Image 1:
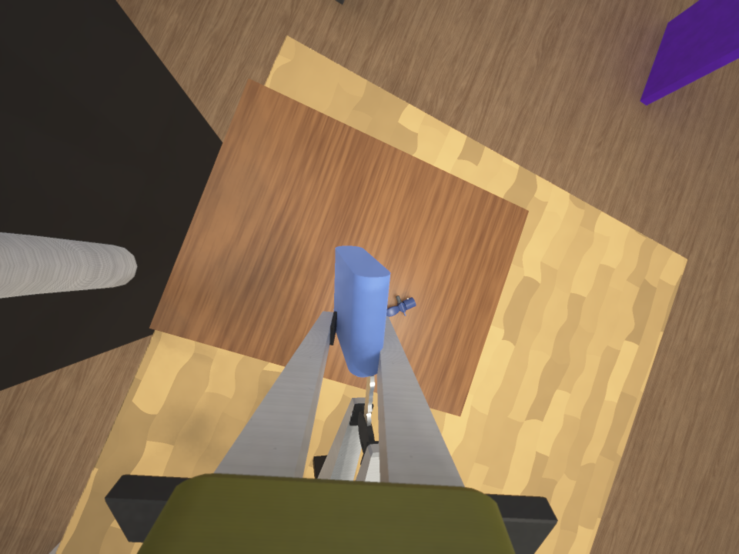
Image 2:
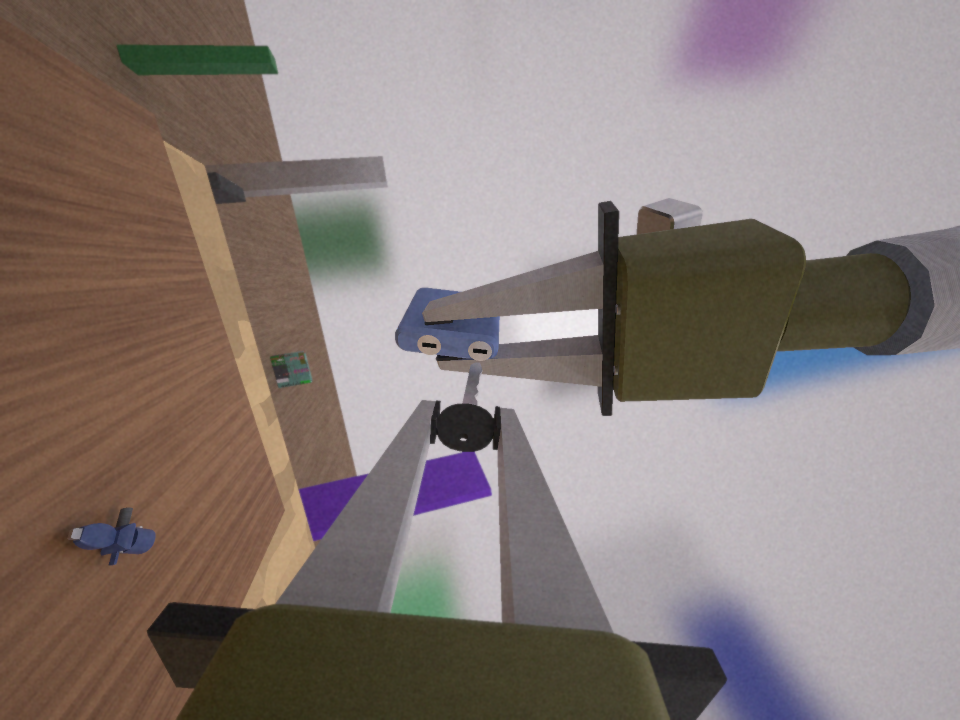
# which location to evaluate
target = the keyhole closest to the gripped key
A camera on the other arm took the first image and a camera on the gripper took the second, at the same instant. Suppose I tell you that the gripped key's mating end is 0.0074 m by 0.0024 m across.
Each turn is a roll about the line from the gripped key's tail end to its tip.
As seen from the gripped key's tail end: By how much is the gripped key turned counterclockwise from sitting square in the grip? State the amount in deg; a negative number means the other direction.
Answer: 0.0
